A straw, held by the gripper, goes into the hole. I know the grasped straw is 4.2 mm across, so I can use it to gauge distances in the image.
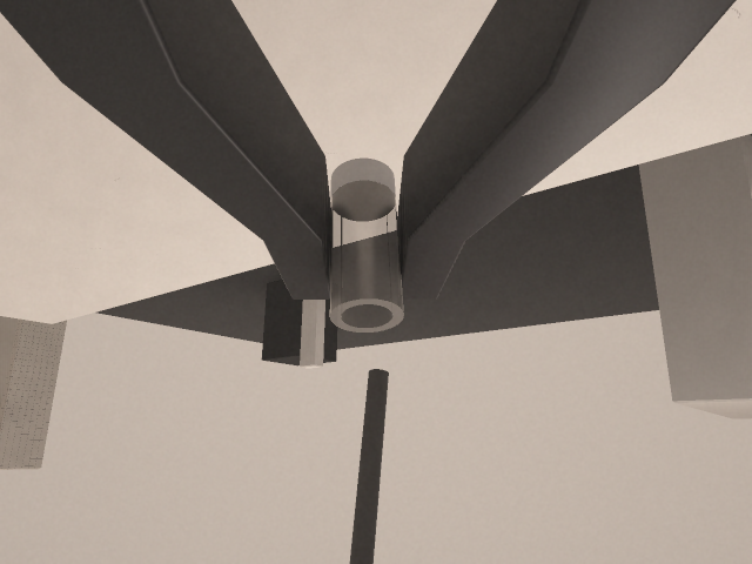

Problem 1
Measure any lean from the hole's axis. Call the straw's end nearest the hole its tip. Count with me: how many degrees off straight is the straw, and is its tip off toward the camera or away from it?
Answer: 3 degrees, toward the camera.

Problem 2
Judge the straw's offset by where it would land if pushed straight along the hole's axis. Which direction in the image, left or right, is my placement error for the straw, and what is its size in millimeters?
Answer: Right, 2.1 mm

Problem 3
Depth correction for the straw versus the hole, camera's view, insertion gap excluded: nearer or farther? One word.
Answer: nearer

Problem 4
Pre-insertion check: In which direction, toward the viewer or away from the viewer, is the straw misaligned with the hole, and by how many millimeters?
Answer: Away from the viewer, 3.0 mm

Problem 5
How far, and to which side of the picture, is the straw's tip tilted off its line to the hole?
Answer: 7° to the right

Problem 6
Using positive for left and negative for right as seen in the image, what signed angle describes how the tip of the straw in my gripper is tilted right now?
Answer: -7°

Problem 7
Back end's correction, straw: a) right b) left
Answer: a
